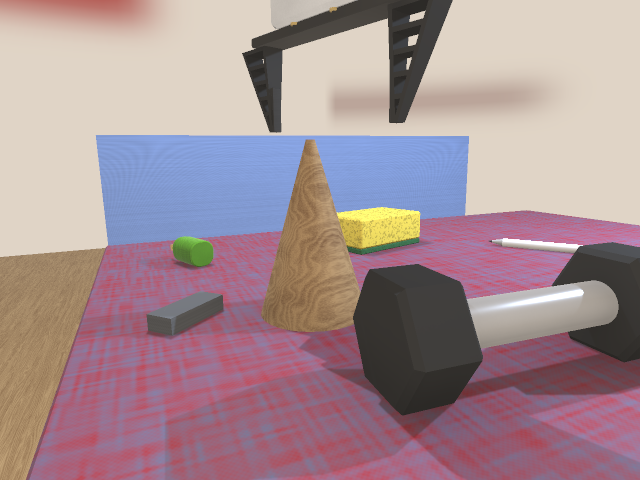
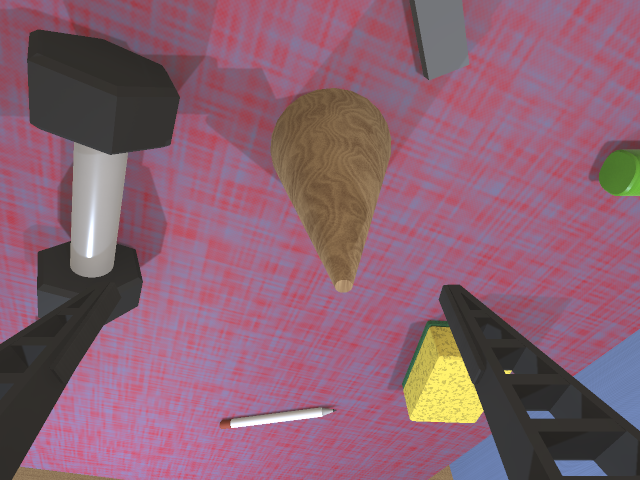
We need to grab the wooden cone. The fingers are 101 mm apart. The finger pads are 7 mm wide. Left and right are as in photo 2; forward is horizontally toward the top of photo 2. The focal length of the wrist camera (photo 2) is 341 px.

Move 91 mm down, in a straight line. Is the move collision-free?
No.
